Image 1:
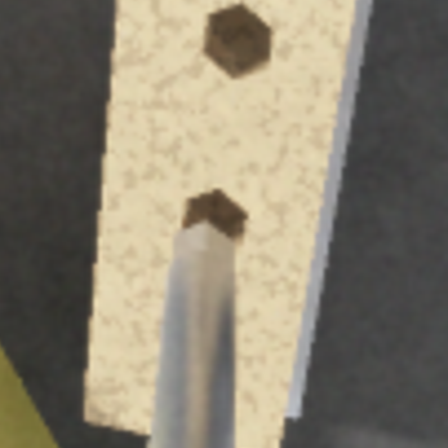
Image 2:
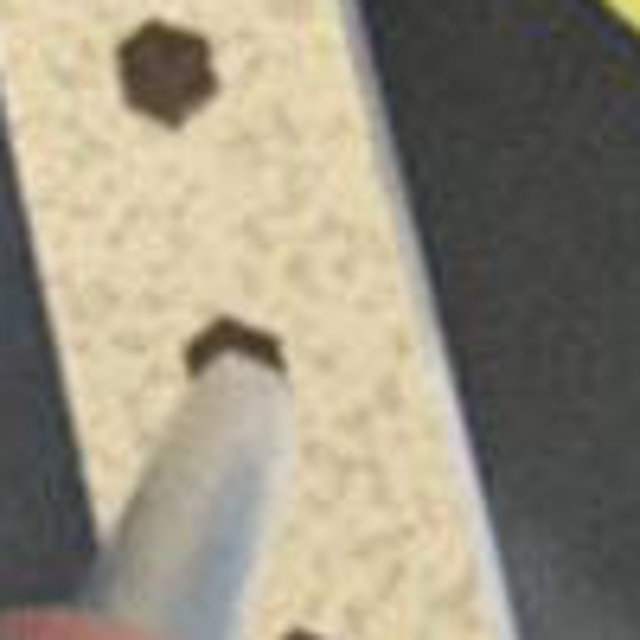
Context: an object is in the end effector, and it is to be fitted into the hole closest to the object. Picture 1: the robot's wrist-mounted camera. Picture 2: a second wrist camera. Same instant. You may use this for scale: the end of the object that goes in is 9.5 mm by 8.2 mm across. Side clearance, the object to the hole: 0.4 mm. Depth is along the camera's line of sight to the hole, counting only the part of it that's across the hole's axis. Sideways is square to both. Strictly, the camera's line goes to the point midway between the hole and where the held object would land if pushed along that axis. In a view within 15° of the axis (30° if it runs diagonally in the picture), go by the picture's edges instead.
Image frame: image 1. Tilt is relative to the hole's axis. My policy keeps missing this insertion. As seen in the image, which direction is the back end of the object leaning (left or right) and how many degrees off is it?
Right, 6 degrees
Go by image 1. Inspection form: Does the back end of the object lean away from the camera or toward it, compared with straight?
The back end leans 2° away from the camera.
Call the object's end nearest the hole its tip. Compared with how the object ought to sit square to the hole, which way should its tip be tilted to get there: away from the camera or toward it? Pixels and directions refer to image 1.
Away from the camera
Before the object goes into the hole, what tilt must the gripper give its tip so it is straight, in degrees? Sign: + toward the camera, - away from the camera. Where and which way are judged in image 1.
-2°
